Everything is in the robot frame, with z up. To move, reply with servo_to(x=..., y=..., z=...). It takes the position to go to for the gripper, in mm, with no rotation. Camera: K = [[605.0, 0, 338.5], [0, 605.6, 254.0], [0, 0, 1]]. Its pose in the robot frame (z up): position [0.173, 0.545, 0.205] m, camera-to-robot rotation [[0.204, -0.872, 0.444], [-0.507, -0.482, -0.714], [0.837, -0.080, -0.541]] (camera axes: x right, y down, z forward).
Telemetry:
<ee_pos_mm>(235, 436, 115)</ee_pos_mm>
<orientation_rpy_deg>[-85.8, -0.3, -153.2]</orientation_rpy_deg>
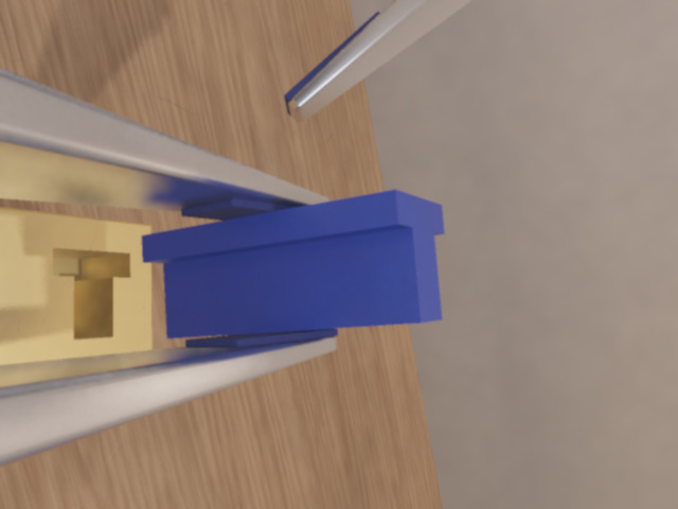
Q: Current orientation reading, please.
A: [-85.8, -0.3, -153.2]
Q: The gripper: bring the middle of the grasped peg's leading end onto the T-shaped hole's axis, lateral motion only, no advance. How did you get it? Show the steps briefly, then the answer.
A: Now at (235, 436, 115)
Move by (3, -5, 0)
x: 235 + 3 = 238
y: 436 - 5 = 431
z: 115 + 0 = 115
=> servo_to(x=238, y=431, z=115)
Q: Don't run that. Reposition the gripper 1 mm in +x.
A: servo_to(x=236, y=436, z=115)
